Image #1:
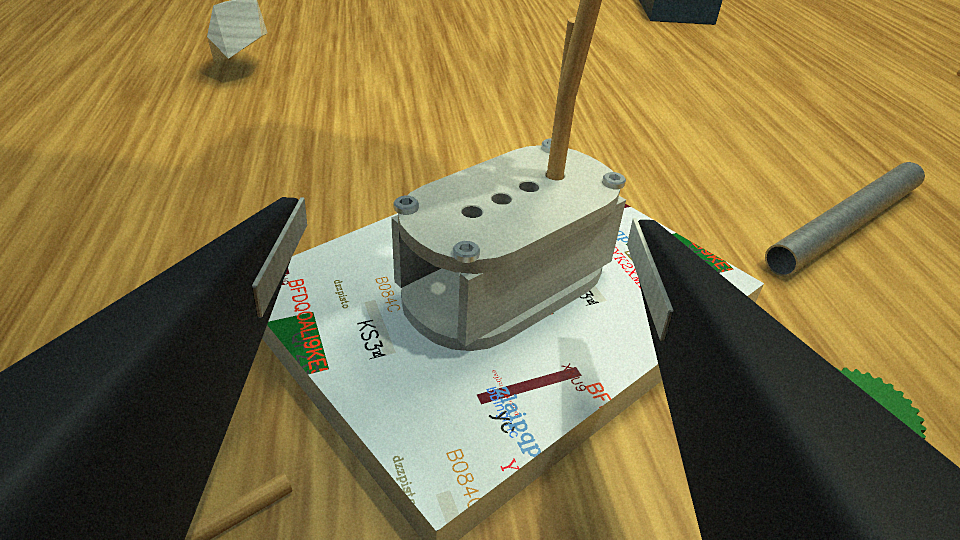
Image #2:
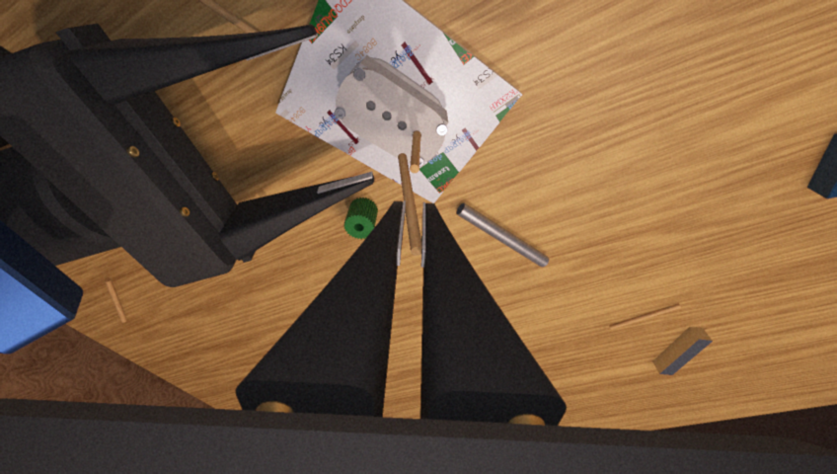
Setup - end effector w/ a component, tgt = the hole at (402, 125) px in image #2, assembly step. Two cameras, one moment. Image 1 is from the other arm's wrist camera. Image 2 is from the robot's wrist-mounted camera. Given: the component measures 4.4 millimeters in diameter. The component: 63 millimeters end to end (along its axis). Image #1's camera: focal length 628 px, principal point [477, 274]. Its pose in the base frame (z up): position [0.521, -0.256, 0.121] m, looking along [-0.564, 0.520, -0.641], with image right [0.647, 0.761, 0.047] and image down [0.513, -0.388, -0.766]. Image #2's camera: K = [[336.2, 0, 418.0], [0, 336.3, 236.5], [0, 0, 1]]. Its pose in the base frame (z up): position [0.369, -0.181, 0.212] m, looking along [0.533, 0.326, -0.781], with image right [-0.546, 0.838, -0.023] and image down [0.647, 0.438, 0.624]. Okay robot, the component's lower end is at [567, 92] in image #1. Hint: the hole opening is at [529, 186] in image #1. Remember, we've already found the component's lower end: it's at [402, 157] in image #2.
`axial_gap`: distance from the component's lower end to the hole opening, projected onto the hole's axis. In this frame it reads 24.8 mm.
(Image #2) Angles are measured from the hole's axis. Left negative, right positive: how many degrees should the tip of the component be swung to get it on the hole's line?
8.7°
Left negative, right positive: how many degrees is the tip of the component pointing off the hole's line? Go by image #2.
-8.7°
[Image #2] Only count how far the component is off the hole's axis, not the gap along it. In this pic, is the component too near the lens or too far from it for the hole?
Too far
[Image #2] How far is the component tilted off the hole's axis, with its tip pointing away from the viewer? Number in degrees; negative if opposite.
-3.7
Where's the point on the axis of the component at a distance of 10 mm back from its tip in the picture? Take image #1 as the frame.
[579, 47]
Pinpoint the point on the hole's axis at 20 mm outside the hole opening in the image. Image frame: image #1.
[538, 111]
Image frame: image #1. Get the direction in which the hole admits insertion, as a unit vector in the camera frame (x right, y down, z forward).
[-0.05, 0.77, 0.64]
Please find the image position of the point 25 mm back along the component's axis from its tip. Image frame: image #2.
[407, 187]
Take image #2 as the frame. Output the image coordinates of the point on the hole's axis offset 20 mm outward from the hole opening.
[399, 141]
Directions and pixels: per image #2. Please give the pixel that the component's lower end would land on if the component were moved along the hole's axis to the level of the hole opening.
[405, 136]
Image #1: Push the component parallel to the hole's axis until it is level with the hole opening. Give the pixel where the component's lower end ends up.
[553, 187]
